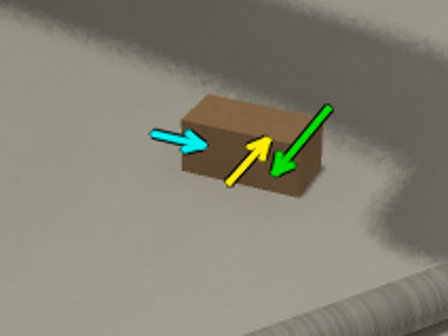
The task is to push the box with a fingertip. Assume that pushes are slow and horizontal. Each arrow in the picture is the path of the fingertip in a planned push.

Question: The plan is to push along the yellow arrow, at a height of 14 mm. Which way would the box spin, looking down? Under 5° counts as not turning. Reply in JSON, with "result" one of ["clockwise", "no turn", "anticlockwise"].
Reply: {"result": "anticlockwise"}
